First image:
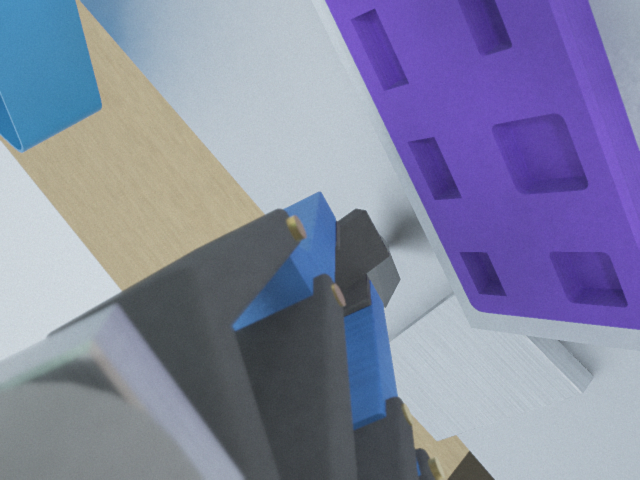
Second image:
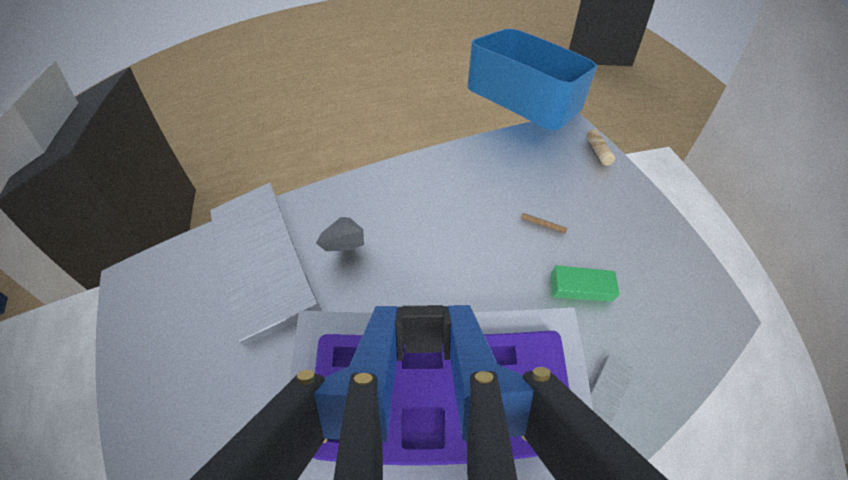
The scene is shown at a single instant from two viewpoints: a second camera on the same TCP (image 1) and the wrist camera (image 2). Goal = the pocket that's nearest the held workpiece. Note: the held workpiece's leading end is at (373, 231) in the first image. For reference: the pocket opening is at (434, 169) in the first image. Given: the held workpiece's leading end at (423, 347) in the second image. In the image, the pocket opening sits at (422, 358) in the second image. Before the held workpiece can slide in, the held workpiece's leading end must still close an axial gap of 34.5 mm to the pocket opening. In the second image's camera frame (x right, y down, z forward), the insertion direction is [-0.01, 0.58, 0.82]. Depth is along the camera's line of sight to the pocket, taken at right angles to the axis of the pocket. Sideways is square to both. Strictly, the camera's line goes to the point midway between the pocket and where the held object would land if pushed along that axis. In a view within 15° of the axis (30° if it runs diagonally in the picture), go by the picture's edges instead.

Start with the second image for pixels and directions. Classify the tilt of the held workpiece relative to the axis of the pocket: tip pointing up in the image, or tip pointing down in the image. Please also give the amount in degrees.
Down, 13 deg
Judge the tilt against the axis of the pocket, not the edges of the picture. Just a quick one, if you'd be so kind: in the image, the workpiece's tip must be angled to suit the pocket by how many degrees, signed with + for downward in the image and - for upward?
-13°
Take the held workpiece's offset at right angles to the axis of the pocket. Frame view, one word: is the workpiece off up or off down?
down
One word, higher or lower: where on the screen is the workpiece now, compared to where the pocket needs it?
lower
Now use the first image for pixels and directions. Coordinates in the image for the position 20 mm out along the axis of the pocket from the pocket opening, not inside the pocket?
(394, 204)
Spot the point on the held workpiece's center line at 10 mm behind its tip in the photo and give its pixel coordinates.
(346, 251)
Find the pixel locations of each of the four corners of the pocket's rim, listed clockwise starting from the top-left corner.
(407, 141), (434, 136), (462, 198), (434, 200)
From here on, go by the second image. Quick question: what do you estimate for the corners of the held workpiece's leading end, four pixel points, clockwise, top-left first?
(406, 343), (439, 343), (440, 352), (406, 352)
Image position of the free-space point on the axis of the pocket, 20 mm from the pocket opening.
(422, 347)
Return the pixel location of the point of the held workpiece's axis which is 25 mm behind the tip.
(422, 314)
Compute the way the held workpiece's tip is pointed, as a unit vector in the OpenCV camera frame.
[0.01, 0.75, 0.67]
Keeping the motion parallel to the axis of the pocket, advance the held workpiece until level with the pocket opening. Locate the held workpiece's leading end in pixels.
(422, 366)
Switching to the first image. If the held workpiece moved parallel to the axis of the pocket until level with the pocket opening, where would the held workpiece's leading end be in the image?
(445, 168)
